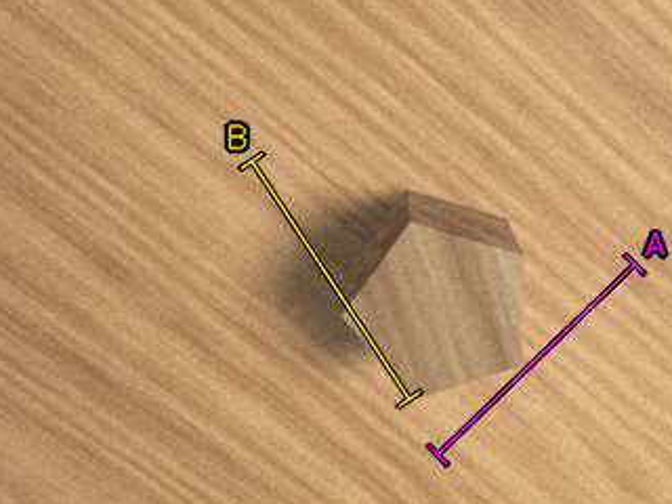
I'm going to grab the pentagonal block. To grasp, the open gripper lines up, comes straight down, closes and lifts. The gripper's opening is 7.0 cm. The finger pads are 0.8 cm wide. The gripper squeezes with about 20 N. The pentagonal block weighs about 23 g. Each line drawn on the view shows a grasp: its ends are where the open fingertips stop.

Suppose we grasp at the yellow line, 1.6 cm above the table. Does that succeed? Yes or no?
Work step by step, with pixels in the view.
Open fingertips: [251, 161] and [409, 399]
Way in: clear.
The fingers overlap it by 1.7 cm from their tips.
They only catch its edge, so the first finger pushes it aside.
Answer: No
